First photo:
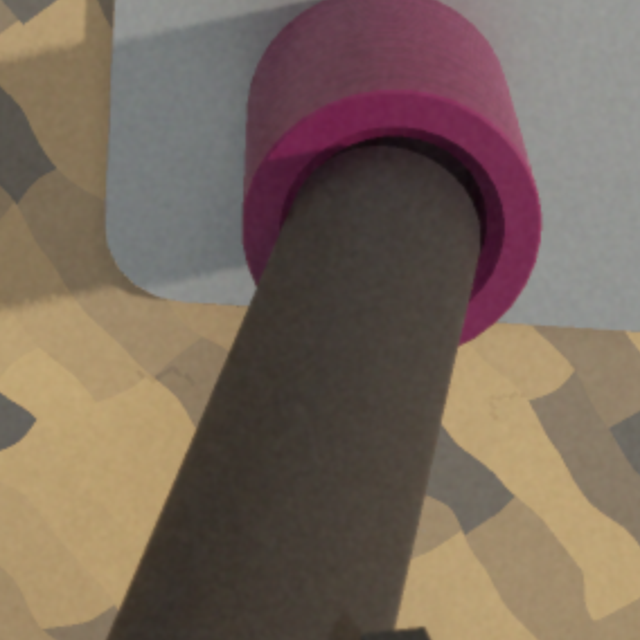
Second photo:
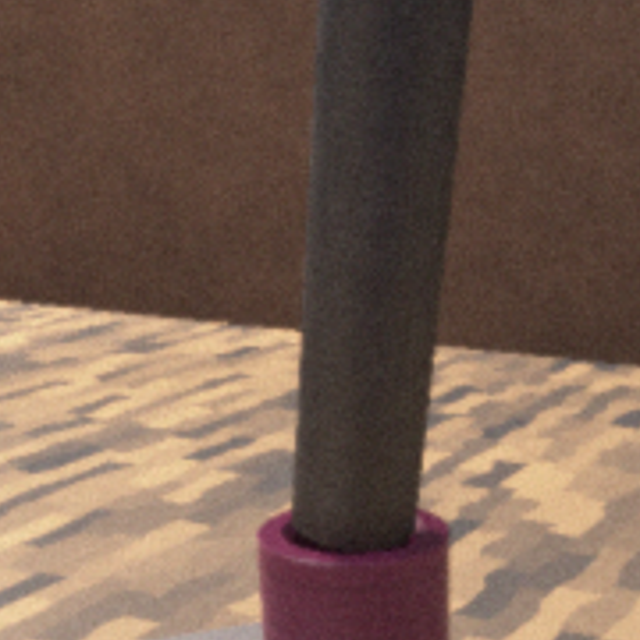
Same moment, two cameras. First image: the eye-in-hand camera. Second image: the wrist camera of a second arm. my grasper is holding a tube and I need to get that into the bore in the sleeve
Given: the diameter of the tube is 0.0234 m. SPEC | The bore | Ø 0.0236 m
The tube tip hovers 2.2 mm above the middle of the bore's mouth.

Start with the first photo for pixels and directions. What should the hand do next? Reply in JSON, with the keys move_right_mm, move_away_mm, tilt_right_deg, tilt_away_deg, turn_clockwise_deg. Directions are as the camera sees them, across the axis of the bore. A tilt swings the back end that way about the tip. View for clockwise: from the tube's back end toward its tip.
{"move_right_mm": 1.0, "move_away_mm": 0.6, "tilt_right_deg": 10, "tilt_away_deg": 0, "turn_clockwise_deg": 0}
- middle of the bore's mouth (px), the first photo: [391, 231]
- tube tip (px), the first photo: [384, 235]
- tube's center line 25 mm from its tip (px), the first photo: [353, 329]
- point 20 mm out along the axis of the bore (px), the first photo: [400, 302]
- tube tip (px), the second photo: [354, 520]
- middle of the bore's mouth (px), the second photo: [354, 529]
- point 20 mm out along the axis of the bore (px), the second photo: [351, 427]
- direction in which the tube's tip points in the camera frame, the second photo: [-0.13, 0.85, 0.51]
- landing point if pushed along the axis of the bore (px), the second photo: [354, 531]
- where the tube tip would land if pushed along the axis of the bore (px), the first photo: [383, 227]
